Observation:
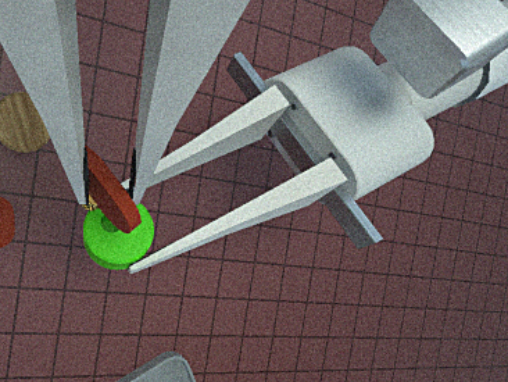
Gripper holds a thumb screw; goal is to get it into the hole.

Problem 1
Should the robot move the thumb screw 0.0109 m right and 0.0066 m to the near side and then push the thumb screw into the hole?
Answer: Not yet. Tilt the thumb screw's back end 9.6 degrees left and 11.6 degrees to the far side, pivoting on its leading end. Then make that move, and slide it straight in.
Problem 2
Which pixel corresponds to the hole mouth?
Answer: [111, 222]
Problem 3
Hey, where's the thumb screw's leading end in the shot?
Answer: [91, 200]
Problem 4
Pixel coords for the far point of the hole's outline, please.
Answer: [112, 211]
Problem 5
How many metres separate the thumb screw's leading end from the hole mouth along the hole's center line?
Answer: 0.0082 m
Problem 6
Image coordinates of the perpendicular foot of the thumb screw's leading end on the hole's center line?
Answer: [112, 216]
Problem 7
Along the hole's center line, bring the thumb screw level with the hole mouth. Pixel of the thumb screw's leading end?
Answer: [90, 206]
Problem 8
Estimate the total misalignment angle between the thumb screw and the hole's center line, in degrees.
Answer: 15.0 degrees
